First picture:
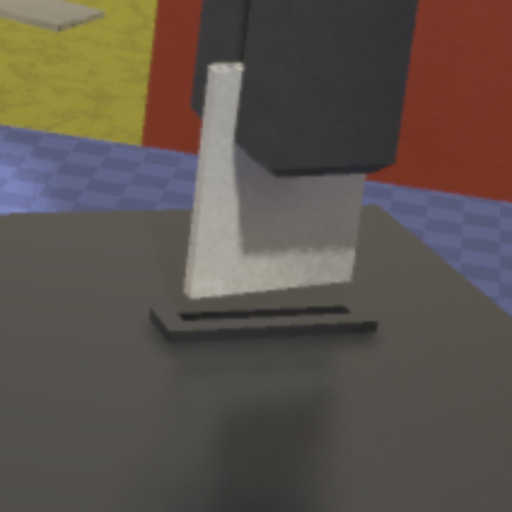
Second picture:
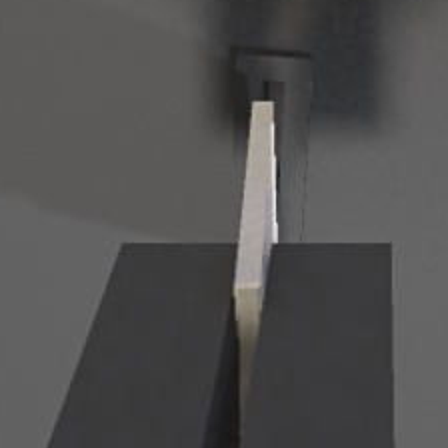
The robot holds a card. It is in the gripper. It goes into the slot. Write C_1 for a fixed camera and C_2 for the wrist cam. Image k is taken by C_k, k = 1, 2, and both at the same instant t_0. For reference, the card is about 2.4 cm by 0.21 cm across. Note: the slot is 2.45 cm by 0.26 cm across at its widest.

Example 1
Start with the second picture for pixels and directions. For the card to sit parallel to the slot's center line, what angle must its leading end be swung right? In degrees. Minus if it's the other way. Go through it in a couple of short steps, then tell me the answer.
Leading end at (266, 197)
20 mm back along its center line: (258, 313)
If it were straight, that would be at (246, 308)
The difference has a component of 12.4 px right
At about 10.57 px/mm, that's 12.4 / 10.57 = 1.2 mm
Its tail end leans asin(1.2 / 20) = 3° that way, so its leading end points left
Final answer: 3
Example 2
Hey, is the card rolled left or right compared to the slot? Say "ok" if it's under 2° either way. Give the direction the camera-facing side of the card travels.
left
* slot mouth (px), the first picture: (265, 313)
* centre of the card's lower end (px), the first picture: (268, 287)
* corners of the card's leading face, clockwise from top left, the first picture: (183, 293), (343, 275), (350, 282), (190, 300)
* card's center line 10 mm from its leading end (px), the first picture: (277, 219)
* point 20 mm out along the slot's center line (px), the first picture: (283, 172)
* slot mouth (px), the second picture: (267, 178)
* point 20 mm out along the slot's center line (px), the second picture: (249, 283)
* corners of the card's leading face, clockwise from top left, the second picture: (253, 100), (272, 100), (278, 288), (260, 289)
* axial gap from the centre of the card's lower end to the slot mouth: 3.8 mm
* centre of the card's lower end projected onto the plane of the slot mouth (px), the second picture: (269, 179)
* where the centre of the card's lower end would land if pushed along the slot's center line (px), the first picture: (265, 313)
